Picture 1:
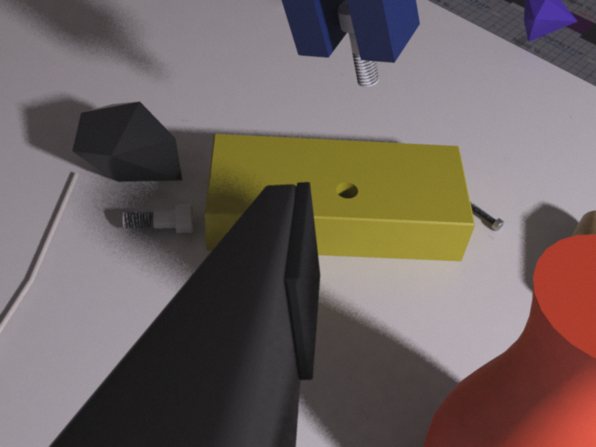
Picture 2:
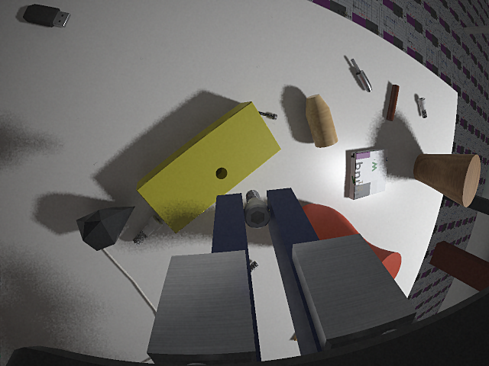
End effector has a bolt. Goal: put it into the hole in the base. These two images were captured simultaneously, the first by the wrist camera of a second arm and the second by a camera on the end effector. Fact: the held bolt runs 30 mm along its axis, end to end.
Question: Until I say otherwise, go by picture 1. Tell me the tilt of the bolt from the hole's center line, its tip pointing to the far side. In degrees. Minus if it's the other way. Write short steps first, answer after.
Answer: Tip at [368, 81]
10 mm back along its center line: [364, 57]
If it were straight, that would be at [372, 58]
The difference has a component of 1.8 px to the far side
At about 1.7 px/mm, that's 1.8 / 1.7 = 1.1 mm
Its tail end leans asin(1.1 / 10) = 6° that way, so its tip points to the near side
=> -6
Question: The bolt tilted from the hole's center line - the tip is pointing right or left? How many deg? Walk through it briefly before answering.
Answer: Tip at [368, 81]
10 mm back along its center line: [364, 57]
If it were straight, that would be at [372, 58]
The difference has a component of 8.3 px left
At about 2.83 px/mm, that's 8.3 / 2.83 = 2.9 mm
Its tail end leans asin(2.9 / 10) = 17° that way, so its tip points right
=> right, 17°
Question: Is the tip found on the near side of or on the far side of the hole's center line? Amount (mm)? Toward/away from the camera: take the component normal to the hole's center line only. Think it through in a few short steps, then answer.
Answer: Picture 1: tip at [368, 81], hole at [347, 190]
Picture 2: tip at [252, 196], hole at [221, 173]
Let g be the gap along the axis, d the offset away from picture 1's camera, and s the offset to the right in picture 1
s ≈ 1.1 mm
In picture 1 it looks 40.1 mm out along the axis: 0.69 g + 0.72 d = 40.1
In picture 2 it looks 21.9 mm out along the axis: 0.34 g - 0.85 d + 0.39 s = 21.9
Solving: g = 59.6 mm, d = -1.4 mm
=> near side, 1.4 mm
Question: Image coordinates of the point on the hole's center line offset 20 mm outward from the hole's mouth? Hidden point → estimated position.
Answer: [352, 156]
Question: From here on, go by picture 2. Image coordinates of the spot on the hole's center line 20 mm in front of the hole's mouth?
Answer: [229, 179]
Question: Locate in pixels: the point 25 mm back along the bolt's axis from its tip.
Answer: [256, 213]
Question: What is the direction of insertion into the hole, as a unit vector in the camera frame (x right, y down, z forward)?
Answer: [-0.36, -0.24, 0.90]
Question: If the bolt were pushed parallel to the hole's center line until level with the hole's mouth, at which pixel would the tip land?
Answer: [223, 174]
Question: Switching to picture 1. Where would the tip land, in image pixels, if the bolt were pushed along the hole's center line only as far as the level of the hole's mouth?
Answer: [349, 193]
